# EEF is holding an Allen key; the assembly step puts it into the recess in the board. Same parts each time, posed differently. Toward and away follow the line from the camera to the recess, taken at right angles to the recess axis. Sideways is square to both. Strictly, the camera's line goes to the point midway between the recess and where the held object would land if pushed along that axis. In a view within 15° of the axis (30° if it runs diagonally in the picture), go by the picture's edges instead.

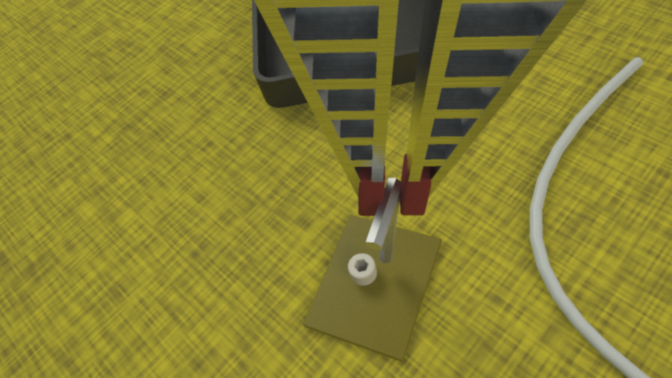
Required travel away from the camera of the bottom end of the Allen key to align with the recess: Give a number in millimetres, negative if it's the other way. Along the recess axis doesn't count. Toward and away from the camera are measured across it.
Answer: 0

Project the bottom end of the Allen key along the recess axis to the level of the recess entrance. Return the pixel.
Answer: (385, 258)

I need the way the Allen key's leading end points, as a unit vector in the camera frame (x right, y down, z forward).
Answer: [0.04, 0.49, 0.87]

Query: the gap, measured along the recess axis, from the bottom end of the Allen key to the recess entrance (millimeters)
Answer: 0 mm

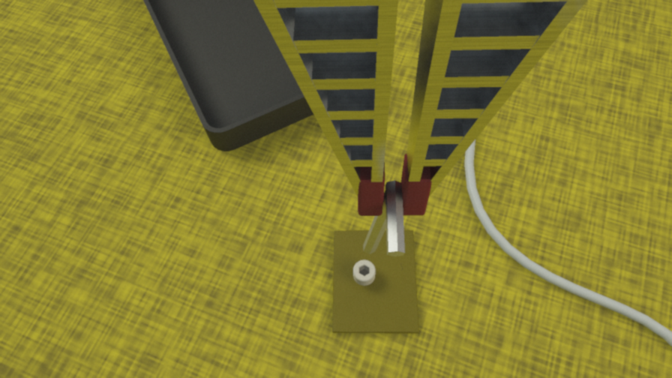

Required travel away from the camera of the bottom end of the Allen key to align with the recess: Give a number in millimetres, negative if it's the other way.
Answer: 6

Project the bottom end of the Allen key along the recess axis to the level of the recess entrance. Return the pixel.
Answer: (367, 282)

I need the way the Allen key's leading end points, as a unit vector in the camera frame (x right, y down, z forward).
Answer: [-0.08, 0.41, 0.91]

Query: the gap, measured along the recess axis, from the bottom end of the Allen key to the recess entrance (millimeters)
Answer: 43 mm

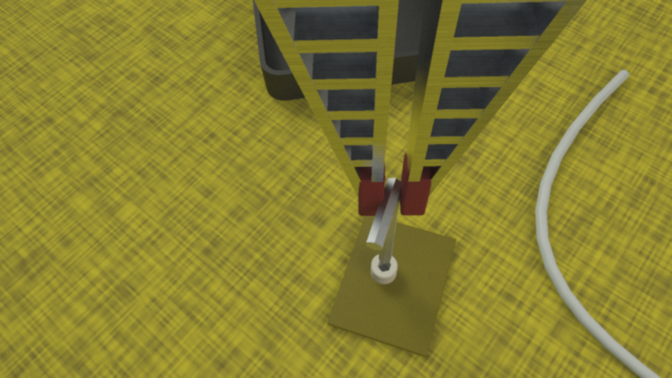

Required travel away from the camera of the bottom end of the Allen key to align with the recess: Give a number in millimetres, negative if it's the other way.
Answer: 0

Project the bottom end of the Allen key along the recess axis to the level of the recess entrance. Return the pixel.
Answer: (384, 265)

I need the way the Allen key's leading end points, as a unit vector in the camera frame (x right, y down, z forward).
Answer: [0.04, 0.49, 0.87]

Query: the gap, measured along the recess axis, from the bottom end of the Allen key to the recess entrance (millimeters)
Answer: 8 mm

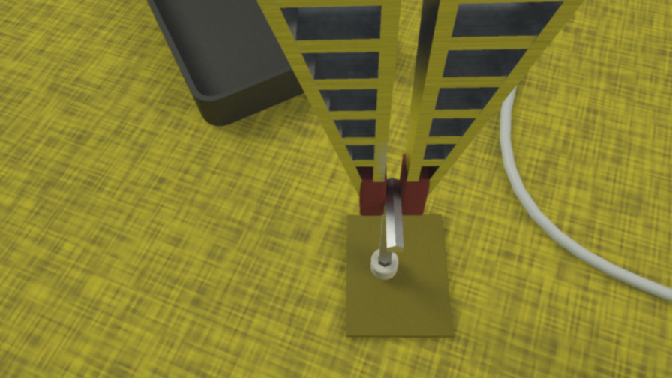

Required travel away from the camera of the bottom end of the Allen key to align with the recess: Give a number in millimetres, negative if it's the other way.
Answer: 0

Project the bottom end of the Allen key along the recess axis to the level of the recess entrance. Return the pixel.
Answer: (384, 260)

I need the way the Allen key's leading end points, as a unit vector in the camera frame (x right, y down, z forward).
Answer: [0.04, 0.49, 0.87]

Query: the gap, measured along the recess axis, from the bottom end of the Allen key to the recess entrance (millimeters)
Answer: 2 mm

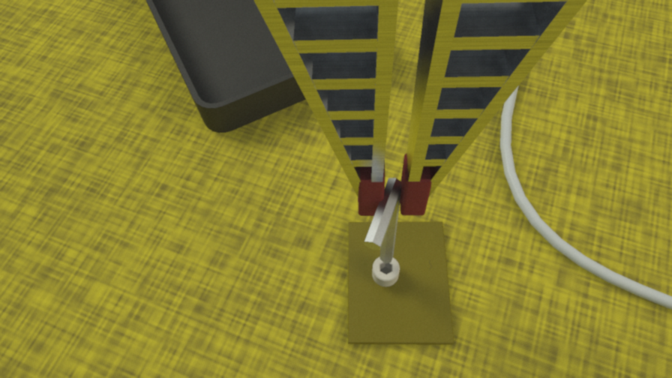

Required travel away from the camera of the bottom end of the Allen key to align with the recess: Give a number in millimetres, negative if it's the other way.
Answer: -2

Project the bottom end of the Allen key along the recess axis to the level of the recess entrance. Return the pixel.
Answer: (385, 262)

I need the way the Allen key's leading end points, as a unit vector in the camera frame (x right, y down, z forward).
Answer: [0.05, 0.49, 0.87]

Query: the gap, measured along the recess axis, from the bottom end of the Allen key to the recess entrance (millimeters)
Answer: 5 mm

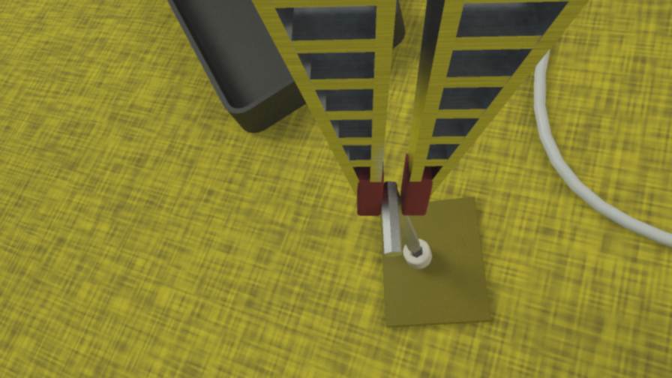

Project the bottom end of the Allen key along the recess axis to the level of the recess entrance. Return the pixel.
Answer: (416, 251)

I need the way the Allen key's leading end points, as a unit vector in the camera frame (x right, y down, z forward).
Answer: [0.27, 0.40, 0.88]

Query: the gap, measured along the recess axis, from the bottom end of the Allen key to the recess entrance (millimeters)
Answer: 5 mm

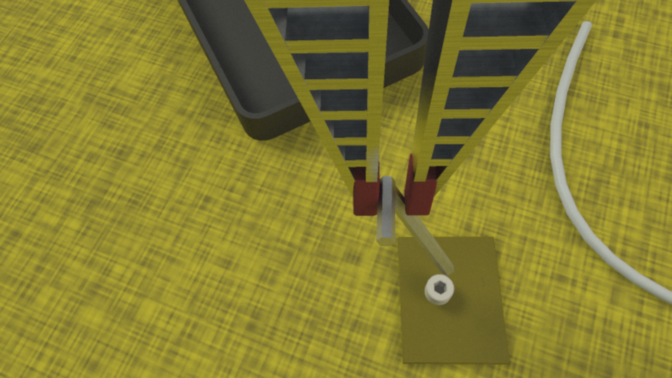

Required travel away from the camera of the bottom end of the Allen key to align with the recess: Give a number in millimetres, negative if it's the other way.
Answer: -3

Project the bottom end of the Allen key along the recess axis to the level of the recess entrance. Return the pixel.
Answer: (442, 279)

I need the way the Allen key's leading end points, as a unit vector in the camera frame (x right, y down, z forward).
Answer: [0.49, 0.56, 0.67]

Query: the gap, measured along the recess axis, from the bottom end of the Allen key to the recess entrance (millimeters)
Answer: 13 mm

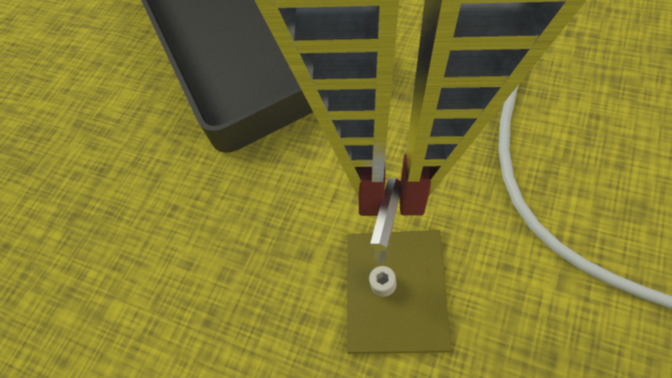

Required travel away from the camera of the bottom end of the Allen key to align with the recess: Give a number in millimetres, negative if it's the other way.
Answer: -4

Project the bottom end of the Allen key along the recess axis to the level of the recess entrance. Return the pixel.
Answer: (381, 268)

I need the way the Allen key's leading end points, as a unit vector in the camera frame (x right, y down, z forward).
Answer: [0.00, 0.49, 0.87]

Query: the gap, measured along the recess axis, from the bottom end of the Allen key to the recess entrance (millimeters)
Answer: 11 mm
